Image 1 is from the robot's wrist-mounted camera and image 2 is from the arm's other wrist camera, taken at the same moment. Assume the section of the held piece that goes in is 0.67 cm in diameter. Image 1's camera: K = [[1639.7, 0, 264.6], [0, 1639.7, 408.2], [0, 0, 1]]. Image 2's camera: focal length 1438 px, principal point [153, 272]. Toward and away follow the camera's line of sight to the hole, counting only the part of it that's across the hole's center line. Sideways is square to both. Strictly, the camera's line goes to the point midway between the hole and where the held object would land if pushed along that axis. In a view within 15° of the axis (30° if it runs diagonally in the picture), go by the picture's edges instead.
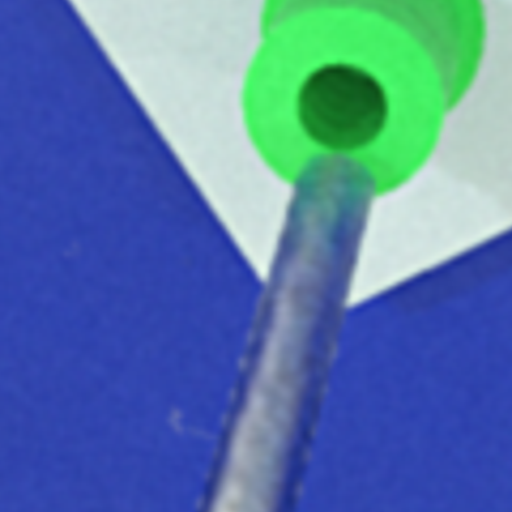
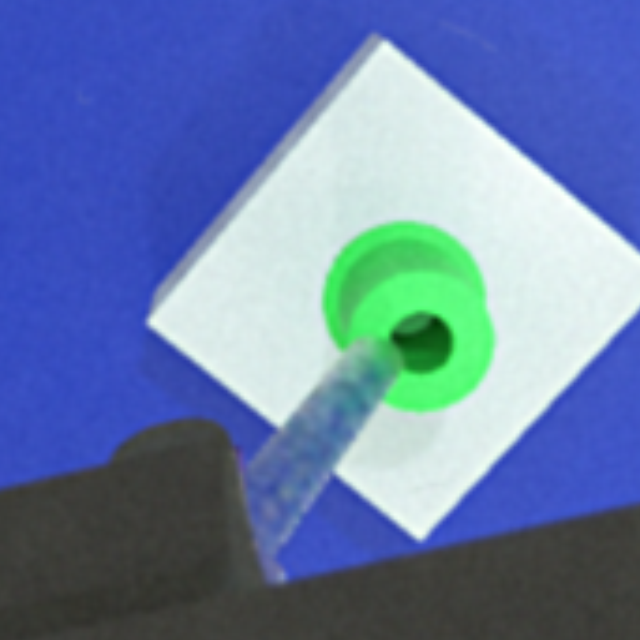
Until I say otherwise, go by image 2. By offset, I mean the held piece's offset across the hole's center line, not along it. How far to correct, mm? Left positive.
-5.8 mm
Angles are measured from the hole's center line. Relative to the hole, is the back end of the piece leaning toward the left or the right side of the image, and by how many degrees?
Toward the left side, 19 degrees
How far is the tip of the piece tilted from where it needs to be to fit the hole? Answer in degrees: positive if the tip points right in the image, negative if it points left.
+19°
